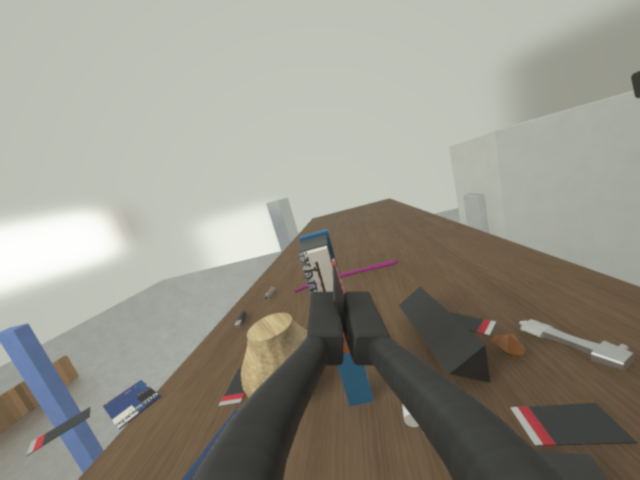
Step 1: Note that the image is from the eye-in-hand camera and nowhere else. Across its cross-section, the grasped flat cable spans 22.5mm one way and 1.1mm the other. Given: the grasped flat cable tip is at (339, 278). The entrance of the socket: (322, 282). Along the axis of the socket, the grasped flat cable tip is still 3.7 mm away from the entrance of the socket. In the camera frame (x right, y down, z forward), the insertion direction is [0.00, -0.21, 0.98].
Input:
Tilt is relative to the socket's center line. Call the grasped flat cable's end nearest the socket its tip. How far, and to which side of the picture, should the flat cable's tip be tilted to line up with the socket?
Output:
3° to the left
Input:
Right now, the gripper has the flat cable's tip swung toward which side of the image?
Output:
Right
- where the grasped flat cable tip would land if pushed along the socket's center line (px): (338, 276)
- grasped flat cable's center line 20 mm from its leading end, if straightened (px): (343, 296)
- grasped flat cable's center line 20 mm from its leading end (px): (341, 296)
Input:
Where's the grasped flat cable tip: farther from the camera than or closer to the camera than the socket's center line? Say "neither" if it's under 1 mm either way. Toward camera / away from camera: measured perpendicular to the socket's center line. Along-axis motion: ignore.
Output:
closer
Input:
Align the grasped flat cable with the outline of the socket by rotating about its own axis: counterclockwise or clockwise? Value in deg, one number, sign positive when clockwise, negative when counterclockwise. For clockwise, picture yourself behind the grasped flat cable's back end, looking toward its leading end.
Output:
2
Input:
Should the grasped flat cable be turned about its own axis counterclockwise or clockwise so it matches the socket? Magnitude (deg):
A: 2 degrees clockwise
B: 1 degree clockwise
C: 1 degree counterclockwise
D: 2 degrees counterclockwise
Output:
A
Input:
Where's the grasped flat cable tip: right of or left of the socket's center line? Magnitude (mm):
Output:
9.2 mm right
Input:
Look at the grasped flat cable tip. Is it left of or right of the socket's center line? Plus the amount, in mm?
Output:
9.2 mm right
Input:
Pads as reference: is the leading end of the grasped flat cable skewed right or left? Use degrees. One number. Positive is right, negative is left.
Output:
3
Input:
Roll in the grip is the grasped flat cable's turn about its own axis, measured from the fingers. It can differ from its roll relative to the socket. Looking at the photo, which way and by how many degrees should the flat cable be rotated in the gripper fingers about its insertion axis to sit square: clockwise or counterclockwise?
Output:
clockwise, 18°
